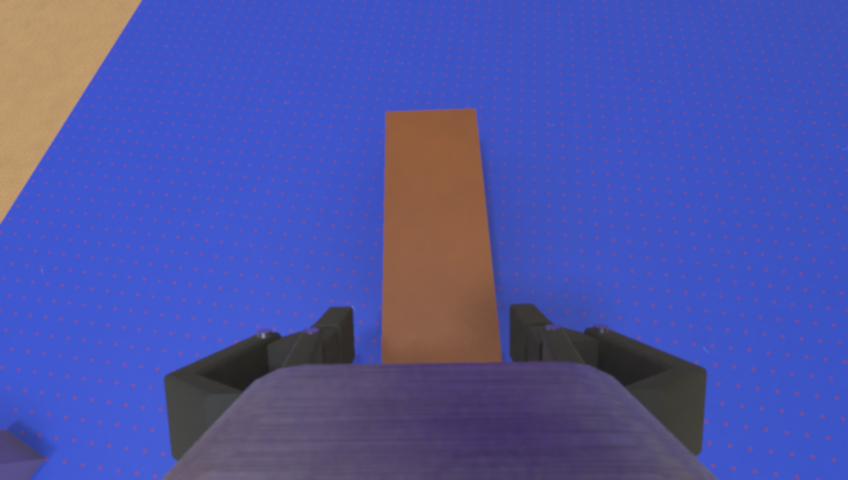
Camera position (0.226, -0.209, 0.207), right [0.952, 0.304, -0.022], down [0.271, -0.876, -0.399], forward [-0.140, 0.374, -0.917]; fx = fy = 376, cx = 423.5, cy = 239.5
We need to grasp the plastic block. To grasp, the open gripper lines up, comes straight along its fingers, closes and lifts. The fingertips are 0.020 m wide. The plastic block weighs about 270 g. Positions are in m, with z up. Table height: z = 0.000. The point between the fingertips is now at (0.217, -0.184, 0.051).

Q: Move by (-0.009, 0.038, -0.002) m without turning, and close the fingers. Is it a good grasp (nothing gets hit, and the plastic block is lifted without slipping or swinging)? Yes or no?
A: No

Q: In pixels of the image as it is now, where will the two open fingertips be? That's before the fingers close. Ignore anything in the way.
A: (369, 246) and (508, 243)

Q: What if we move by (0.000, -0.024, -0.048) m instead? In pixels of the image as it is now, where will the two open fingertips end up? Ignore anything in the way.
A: (354, 396) and (480, 394)

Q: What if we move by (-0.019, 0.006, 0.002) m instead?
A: (316, 304) and (467, 302)

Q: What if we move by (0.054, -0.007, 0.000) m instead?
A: (477, 394) and (644, 392)

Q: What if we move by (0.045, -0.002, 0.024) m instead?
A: (463, 368) and (655, 366)

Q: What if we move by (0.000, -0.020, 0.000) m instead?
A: (335, 382) and (497, 380)

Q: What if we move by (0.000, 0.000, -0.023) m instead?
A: (363, 341) and (499, 339)

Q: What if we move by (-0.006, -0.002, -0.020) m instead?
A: (348, 340) and (486, 338)

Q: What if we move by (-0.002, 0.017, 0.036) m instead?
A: (347, 265) and (533, 262)
